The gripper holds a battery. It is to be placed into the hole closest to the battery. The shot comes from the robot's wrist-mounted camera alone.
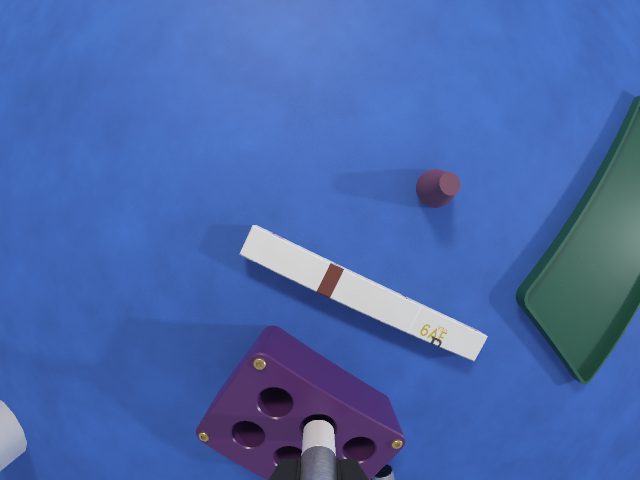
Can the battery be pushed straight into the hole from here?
Yes. It's lined up and straight, so slide it straight in.
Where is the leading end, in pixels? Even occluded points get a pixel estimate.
(318, 431)
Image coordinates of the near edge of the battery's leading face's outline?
(318, 419)
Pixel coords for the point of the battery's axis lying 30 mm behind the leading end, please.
(318, 472)
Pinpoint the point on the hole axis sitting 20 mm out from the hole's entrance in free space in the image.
(318, 454)
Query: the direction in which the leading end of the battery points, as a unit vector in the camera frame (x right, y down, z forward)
[0.00, -0.04, 1.00]
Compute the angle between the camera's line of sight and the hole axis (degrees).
35 degrees
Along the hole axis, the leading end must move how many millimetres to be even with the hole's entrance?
2 mm
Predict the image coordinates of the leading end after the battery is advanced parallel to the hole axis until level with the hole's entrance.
(318, 429)
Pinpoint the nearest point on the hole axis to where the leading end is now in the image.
(318, 431)
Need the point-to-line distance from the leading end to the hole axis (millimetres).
0 mm
